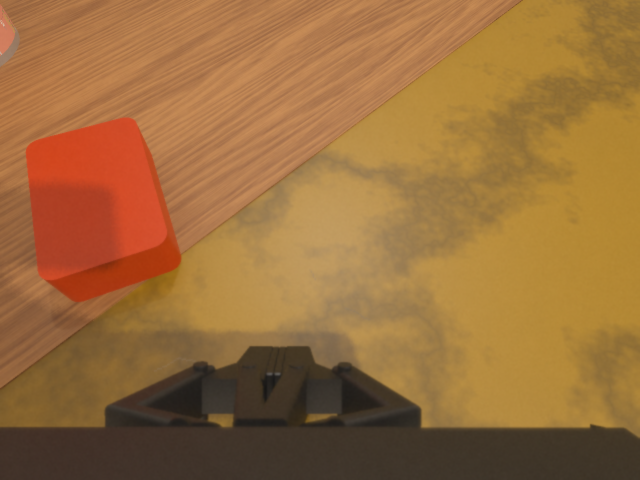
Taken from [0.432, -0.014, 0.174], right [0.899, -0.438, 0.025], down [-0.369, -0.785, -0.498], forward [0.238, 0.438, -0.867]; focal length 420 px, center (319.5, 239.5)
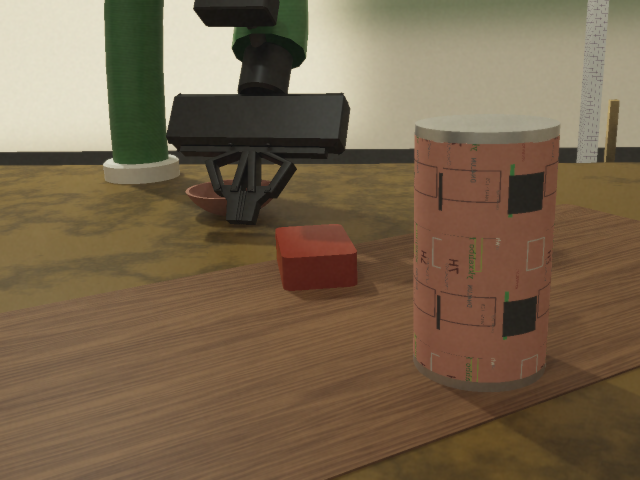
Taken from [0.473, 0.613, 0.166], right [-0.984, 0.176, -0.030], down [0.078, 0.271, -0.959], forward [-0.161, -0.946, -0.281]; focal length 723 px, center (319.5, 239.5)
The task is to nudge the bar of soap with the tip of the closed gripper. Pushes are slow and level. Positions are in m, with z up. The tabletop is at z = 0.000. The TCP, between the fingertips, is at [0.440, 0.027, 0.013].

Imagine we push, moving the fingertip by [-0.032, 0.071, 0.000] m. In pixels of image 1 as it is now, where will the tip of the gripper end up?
[147, 242]

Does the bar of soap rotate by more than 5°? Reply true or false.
false
